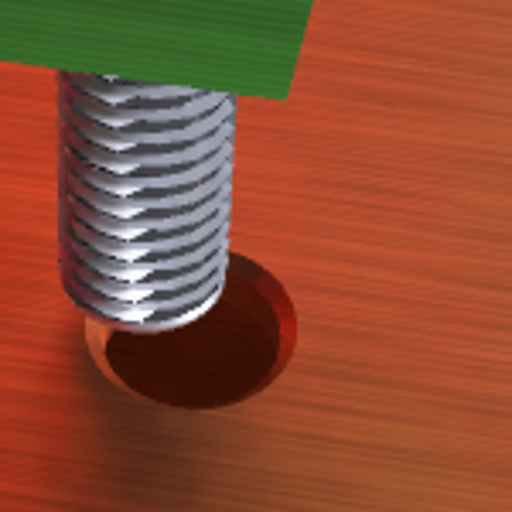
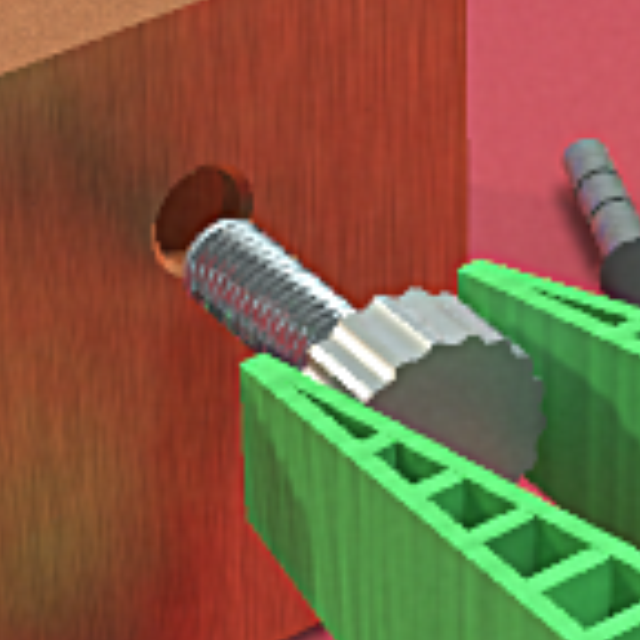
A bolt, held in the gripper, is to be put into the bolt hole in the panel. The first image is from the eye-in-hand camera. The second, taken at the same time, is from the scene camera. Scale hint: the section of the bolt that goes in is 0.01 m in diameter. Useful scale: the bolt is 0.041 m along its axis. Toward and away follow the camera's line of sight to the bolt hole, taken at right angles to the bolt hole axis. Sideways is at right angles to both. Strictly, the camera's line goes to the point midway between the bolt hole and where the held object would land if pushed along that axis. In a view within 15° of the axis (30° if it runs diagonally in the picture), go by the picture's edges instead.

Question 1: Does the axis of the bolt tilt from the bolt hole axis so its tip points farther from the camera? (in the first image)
no

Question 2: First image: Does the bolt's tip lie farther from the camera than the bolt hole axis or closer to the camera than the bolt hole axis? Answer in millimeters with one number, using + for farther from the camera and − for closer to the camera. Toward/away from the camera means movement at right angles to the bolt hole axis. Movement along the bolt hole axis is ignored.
0.8

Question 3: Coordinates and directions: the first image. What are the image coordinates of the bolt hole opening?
(191, 325)

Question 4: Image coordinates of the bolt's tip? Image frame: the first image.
(142, 276)

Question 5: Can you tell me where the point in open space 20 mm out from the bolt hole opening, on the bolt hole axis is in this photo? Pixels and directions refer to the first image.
(198, 89)

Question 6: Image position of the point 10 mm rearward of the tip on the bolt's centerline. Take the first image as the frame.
(145, 149)

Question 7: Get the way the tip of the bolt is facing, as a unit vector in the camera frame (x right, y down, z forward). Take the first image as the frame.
[-0.04, 0.71, 0.71]

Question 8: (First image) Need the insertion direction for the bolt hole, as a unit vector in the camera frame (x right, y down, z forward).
[-0.03, 0.64, 0.77]

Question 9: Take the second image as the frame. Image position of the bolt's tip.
(222, 260)

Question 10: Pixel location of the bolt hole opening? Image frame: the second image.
(203, 220)

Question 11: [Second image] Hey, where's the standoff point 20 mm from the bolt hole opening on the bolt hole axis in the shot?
(321, 300)

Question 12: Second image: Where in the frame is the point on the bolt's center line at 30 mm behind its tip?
(380, 396)

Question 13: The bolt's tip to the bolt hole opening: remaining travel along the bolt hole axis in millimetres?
3.5 mm

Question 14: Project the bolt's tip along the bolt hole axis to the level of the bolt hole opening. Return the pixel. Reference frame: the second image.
(202, 246)

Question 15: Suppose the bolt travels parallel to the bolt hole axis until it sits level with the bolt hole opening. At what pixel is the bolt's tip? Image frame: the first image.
(142, 313)

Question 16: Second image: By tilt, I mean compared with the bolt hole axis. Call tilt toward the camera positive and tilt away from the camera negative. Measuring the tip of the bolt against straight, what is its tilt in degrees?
-3.5°
